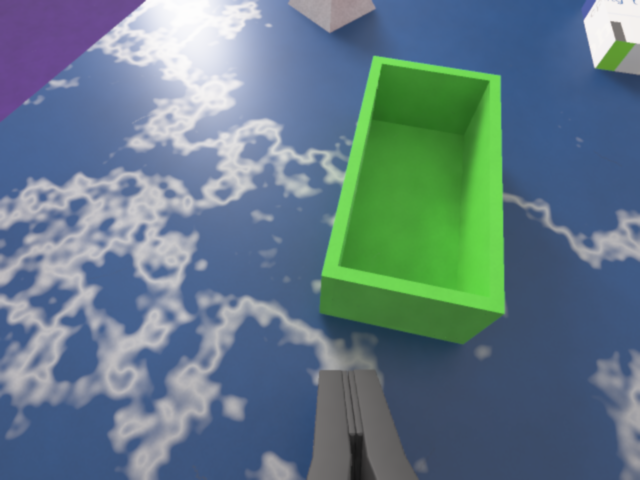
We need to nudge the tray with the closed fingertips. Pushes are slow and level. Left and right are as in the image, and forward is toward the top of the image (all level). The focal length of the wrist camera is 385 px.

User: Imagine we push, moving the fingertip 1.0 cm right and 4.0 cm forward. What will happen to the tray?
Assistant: It slides along with almost no turn.

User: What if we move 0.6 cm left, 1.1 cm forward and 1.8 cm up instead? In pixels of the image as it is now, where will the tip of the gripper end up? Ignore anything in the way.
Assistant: [326, 347]
